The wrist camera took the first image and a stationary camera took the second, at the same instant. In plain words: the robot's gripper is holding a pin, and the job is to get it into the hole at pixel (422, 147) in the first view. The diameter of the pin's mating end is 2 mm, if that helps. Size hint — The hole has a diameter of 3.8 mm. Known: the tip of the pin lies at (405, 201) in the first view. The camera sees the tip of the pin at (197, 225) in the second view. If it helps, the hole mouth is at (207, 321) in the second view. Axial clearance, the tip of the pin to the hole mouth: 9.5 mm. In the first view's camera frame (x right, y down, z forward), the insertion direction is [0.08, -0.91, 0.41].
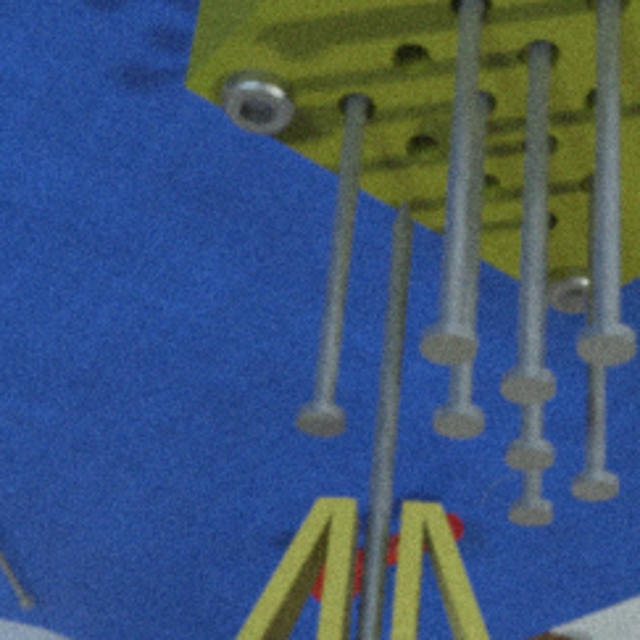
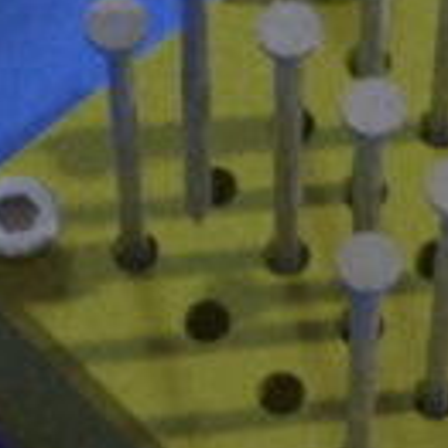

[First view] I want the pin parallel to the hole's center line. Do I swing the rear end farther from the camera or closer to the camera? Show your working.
If it were straight, the pin would be seen about 51° from end-on
It's seen about 48° from end-on
Its rear end leans 51 - 48 = 3° closer to the camera, so its tip points farther from the camera
=> farther

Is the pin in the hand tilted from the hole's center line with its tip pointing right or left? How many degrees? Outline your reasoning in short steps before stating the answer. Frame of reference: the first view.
Tip at (405, 201)
30 mm back along its center line: (382, 477)
If it were straight, that would be at (380, 484)
The difference has a component of 1.3 px right
At about 11.85 px/mm, that's 1.3 / 11.85 = 0.1 mm
Its rear end leans asin(0.1 / 30) = 0° that way
=> 0°

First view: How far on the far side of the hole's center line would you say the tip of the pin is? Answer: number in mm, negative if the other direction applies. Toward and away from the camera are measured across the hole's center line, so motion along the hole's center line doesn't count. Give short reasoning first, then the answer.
The first view: tip at (405, 201), hole at (422, 147)
The second view: tip at (197, 225), hole at (207, 321)
Let g be the gap along the axis, d the offset away from the first view's camera, and s the offset to the right in the first view
s ≈ -1.2 mm
In the first view it looks 5.0 mm out along the axis: 0.75 g + 0.66 d = 5.0
In the second view it looks 7.2 mm out along the axis: 0.43 g - 0.88 d - 0.21 s = 7.2
Solving: g = 9.5 mm, d = -3.2 mm
=> -3.2
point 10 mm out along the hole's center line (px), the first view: (415, 228)
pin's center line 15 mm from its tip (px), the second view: (196, 122)
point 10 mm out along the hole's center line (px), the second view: (204, 264)
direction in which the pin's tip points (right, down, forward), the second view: [-0.05, 0.48, 0.87]
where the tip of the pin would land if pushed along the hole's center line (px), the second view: (200, 281)
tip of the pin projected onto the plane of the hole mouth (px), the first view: (412, 123)
